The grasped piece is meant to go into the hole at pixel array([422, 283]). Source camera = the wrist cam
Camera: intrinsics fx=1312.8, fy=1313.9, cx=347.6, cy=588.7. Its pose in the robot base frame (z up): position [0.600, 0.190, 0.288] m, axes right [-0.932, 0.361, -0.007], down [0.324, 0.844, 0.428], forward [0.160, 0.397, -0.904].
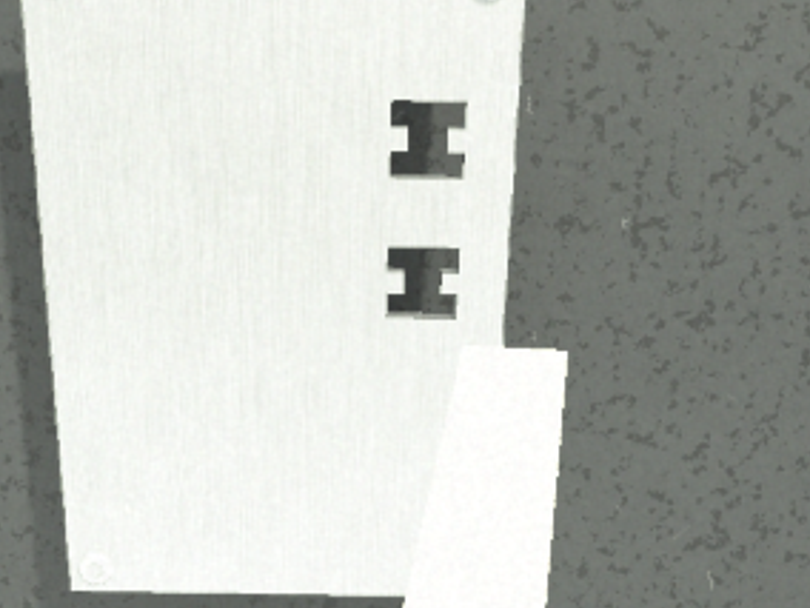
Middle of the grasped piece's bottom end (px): [512, 392]
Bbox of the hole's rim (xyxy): [385, 246, 459, 319]
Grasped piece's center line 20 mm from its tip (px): [496, 496]
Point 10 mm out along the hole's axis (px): [425, 296]
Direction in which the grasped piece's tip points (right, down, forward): [0.17, -0.60, 0.78]

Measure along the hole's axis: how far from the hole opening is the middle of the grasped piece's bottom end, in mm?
Hard to tell when looking along the axis: roughly 86 to 110 mm. A look from the side would help.
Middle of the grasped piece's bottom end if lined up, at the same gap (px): [459, 464]
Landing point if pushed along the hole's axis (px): [455, 235]

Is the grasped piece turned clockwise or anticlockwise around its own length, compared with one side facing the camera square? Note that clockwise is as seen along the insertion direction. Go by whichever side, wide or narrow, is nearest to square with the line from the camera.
Anticlockwise

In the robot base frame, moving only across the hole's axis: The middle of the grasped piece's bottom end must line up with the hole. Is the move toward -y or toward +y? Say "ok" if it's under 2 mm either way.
+y

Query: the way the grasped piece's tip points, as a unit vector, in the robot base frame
[-0.23, -0.13, -0.96]

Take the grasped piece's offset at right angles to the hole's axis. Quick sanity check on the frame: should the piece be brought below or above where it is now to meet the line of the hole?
Below

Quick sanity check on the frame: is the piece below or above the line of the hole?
Above

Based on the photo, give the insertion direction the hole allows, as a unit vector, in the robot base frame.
[0.00, 0.00, -1.00]

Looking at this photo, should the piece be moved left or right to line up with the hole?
It should be moved left.

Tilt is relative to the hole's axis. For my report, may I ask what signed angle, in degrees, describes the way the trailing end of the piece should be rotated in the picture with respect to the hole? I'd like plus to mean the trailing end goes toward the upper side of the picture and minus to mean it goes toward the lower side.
+12°

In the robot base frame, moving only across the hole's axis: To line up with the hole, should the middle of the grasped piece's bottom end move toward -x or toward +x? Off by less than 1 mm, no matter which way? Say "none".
+x
